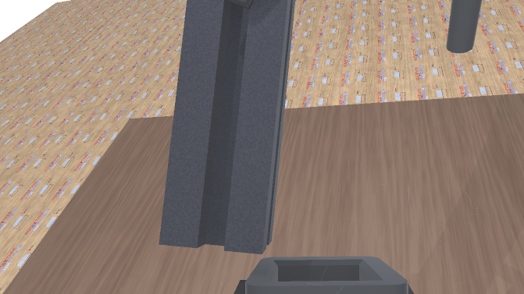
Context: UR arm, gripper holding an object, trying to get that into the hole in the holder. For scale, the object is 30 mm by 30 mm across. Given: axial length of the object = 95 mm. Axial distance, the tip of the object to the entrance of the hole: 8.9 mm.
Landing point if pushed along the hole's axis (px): (222, 269)
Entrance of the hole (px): (320, 268)
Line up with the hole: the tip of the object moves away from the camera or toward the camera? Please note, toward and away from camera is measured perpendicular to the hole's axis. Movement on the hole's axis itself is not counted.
Toward
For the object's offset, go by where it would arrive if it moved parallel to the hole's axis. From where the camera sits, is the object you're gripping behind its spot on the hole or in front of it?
Behind
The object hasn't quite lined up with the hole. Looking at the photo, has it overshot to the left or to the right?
It has overshot to the left.
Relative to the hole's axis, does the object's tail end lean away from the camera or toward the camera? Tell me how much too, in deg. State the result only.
1 deg toward
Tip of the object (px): (222, 242)
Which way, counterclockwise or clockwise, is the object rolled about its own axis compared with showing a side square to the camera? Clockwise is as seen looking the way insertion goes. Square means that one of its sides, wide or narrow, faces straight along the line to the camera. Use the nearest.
Clockwise
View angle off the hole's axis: 79 deg
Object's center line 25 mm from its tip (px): (230, 167)
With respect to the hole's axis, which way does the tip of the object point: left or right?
Left
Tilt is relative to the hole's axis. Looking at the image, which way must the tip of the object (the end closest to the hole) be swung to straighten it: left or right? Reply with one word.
right
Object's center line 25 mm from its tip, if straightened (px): (222, 167)
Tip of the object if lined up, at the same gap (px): (320, 241)
